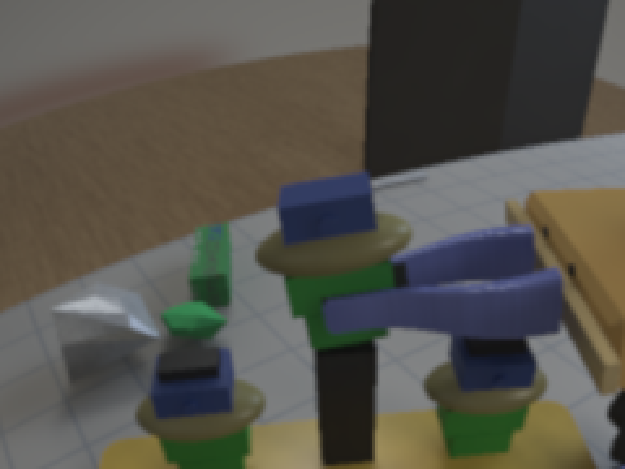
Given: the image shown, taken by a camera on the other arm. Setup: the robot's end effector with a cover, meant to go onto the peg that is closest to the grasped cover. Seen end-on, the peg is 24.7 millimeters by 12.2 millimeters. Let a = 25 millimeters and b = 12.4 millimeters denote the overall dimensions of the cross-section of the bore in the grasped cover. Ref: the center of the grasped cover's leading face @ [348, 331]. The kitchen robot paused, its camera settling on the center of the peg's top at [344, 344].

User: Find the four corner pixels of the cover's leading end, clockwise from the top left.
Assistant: [310, 326], [385, 313], [389, 337], [310, 350]

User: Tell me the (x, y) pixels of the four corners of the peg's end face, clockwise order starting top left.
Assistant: [312, 337], [373, 333], [378, 351], [314, 356]

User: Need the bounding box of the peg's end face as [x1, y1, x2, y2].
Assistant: [312, 333, 378, 356]

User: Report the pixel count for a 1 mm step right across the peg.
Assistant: 2.5

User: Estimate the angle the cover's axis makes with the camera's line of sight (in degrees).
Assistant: 57.9 deg

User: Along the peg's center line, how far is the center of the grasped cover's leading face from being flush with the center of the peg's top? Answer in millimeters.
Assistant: 6 mm

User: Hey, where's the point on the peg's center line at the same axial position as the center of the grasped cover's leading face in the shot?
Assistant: [344, 333]

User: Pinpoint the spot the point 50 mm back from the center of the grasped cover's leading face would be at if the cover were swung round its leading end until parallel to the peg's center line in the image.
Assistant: [349, 215]

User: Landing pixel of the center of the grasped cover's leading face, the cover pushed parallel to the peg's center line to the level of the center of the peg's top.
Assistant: [349, 342]

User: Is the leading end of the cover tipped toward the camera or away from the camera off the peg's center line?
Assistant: toward

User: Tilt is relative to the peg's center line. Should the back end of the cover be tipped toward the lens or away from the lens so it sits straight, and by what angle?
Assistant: Toward the lens, 4.4°

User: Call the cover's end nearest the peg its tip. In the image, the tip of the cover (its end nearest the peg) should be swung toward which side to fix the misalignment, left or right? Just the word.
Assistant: left

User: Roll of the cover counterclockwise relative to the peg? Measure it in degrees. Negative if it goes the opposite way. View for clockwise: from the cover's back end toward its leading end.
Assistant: -2.4

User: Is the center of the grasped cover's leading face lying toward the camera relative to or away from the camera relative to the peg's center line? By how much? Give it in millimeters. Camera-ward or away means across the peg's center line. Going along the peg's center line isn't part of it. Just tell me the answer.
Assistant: away, 1 mm
